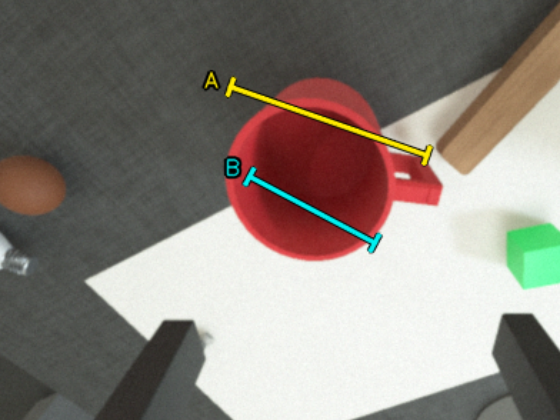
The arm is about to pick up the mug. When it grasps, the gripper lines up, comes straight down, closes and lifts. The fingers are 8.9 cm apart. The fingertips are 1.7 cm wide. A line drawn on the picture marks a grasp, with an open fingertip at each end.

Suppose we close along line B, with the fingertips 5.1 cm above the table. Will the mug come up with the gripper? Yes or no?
No
